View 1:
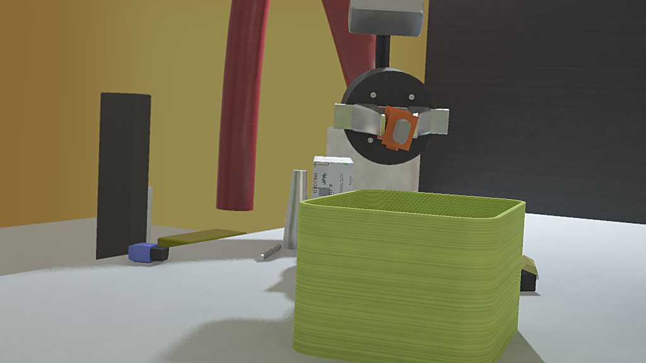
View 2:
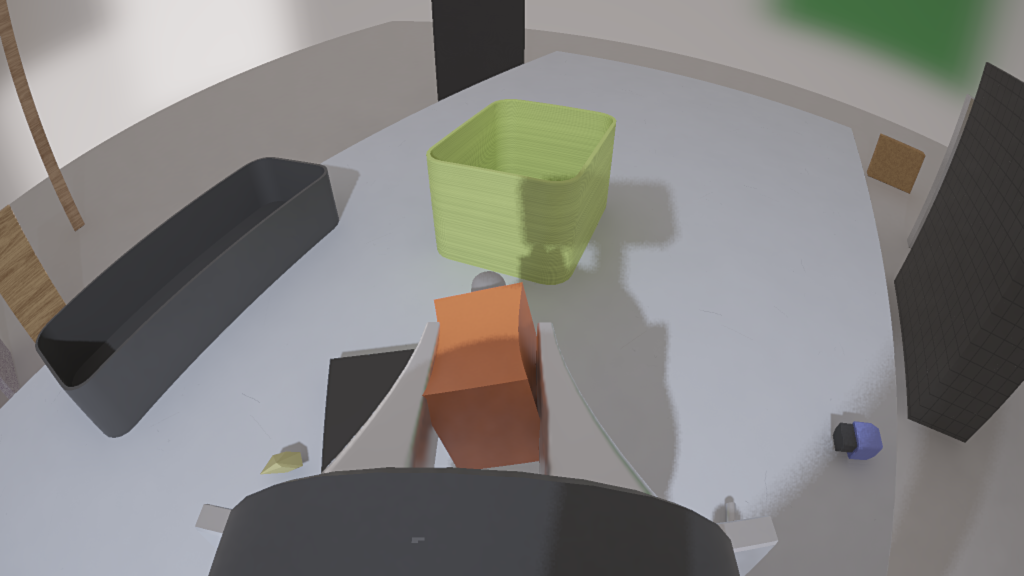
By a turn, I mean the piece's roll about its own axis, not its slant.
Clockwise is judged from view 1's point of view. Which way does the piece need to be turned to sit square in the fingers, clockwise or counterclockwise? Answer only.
counterclockwise
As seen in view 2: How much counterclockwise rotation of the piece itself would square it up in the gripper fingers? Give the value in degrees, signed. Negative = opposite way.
-12.7
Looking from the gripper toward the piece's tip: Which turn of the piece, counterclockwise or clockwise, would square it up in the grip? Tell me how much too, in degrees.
clockwise, 12.7°
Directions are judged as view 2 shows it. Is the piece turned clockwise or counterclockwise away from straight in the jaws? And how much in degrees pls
counterclockwise, 12.7°
